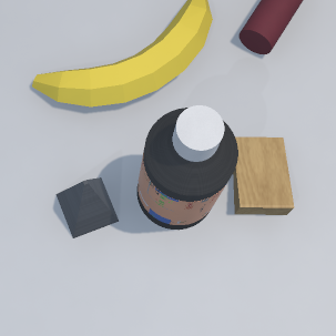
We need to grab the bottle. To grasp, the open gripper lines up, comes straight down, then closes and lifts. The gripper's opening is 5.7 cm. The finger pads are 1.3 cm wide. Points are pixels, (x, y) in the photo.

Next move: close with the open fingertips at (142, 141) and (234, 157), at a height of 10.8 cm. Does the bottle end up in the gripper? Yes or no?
Yes
